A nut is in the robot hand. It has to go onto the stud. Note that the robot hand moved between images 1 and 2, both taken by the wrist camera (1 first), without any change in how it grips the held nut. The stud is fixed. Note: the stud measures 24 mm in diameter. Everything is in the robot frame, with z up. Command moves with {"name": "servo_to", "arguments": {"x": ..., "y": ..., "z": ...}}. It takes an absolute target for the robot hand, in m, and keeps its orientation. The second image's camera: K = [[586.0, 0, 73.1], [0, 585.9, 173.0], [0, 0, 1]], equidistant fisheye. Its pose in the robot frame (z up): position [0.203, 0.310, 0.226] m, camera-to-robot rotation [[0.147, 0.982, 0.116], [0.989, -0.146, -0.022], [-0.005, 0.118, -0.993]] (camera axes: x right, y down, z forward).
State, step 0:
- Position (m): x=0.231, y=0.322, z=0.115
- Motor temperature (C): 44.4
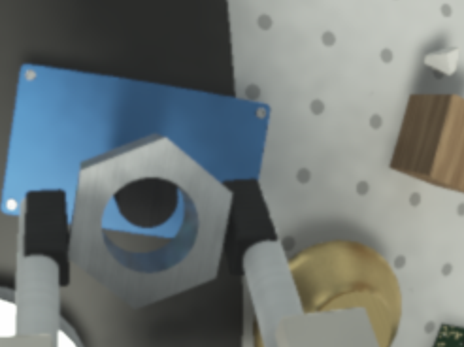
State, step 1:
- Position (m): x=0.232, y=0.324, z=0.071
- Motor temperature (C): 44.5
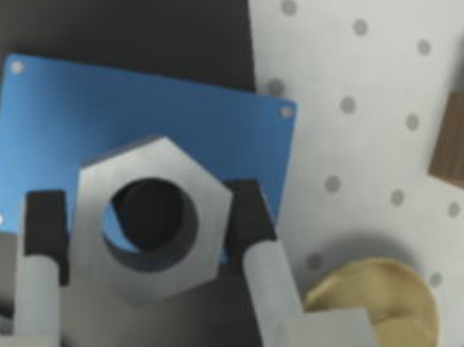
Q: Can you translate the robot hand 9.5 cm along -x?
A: {"name": "servo_to", "arguments": {"x": 0.137, "y": 0.324, "z": 0.071}}
